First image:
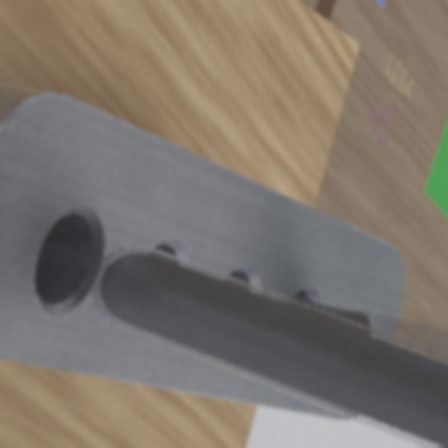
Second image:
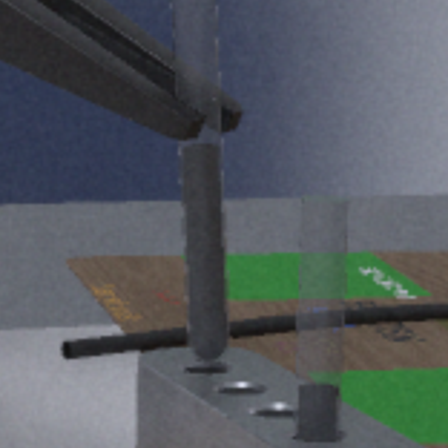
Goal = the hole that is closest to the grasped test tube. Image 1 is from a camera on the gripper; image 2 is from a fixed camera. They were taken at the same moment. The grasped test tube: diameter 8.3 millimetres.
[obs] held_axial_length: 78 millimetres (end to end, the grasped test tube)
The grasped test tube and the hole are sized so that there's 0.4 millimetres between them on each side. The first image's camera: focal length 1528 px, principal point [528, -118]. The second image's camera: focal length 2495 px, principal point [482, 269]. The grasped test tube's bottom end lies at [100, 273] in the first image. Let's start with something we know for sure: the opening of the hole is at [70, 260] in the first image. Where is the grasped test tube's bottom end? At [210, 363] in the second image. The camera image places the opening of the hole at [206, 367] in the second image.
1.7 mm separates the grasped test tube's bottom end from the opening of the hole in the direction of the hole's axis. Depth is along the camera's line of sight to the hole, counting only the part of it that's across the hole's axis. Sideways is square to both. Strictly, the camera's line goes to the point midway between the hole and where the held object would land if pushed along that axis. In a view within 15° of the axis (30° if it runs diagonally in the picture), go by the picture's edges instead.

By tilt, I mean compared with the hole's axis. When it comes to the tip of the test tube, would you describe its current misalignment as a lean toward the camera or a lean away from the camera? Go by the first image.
Toward
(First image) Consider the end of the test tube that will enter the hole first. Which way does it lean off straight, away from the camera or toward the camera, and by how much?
Toward the camera, 4°
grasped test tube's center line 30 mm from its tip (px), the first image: [356, 371]
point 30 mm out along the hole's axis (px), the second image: [209, 218]
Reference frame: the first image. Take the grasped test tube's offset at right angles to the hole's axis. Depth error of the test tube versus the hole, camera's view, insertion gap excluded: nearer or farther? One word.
farther
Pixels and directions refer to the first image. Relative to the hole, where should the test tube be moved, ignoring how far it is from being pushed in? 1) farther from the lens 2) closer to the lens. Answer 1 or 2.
2
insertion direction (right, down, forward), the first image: [-0.92, -0.11, 0.37]
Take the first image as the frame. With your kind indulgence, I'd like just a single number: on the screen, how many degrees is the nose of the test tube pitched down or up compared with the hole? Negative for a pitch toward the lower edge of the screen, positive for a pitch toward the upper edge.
+6°
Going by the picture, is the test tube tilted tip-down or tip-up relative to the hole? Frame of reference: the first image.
tip-up
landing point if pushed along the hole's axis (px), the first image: [87, 270]
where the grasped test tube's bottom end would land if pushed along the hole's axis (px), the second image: [210, 371]
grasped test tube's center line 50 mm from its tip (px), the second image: [198, 115]
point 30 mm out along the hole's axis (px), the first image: [329, 323]
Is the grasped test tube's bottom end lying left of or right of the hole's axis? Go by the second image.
right
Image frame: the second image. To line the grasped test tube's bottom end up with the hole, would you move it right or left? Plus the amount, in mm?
left, 0.8 mm
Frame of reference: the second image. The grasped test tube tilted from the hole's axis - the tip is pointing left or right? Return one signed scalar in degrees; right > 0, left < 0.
+4
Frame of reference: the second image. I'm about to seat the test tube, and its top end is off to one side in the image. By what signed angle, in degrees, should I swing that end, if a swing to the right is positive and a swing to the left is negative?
4°
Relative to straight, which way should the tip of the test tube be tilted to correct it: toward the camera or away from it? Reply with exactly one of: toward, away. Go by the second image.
toward
